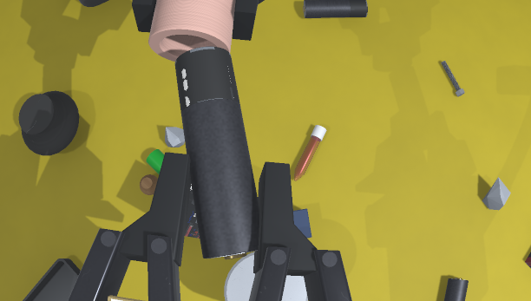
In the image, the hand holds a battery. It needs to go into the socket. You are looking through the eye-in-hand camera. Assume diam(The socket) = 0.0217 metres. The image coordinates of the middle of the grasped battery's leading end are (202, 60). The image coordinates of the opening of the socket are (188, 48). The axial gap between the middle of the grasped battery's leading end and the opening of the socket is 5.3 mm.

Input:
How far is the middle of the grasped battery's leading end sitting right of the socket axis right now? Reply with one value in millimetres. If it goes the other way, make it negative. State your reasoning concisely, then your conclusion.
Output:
Tip at (202, 60), socket at (188, 48)
Gap along the axis ≈ 5.3 mm
Pushed straight in, it lands at (204, 47)
Its miss has a component of 15.4 px right
Scale that way ≈ 2.64 px/mm
Offset = 15.4 / 2.64 = 5.8 mm
Answer: 5.8

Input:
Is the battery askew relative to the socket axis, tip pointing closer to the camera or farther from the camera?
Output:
farther

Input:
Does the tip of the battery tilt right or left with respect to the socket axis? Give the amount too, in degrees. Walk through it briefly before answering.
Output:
Tip at (202, 60)
50 mm back along its center line: (224, 194)
If it were straight, that would be at (186, 196)
The difference has a component of 37.3 px right
At about 2.99 px/mm, that's 37.3 / 2.99 = 12.5 mm
Its rear end leans asin(12.5 / 50) = 14° that way, so its tip points left
Answer: left, 14 deg

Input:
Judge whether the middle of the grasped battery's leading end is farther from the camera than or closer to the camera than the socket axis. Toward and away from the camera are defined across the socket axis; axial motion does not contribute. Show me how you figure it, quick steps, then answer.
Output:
Tip at (202, 60), socket at (188, 48)
Gap along the axis ≈ 5.3 mm
Pushed straight in, it lands at (204, 47)
Its miss has a component of 3.6 px closer to the camera
Scale that way ≈ 1.13 px/mm
Offset = 3.6 / 1.13 = 3.2 mm
Answer: closer
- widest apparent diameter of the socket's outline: 56 px
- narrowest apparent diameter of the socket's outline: 24 px
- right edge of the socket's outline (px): (216, 52)
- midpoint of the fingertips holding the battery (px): (226, 168)
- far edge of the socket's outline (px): (187, 59)
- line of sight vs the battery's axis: 63 deg
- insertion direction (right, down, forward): [0.09, -0.96, 0.28]
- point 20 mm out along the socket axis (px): (181, 98)
